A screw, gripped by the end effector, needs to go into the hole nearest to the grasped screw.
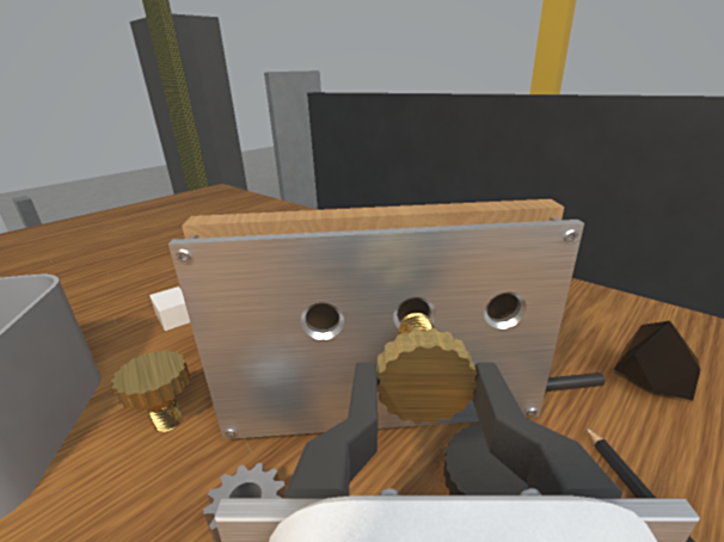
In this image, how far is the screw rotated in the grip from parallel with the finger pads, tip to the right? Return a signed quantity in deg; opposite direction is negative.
0
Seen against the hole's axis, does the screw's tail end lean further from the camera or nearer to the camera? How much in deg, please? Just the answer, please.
nearer, 1°
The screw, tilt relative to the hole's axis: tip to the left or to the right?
right
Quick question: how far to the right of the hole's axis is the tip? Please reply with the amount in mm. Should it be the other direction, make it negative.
-1.1
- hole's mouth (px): (414, 315)
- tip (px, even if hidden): (415, 326)
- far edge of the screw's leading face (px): (419, 339)
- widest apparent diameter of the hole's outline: 35 px
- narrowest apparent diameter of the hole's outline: 29 px
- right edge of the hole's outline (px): (431, 311)
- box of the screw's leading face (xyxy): [400, 313, 431, 339]
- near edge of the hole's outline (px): (410, 301)
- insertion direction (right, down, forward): [-0.06, -0.47, 0.88]
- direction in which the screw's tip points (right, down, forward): [0.00, -0.46, 0.89]
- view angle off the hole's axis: 34°
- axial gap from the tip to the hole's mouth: 10.2 mm
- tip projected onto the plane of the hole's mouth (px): (412, 315)
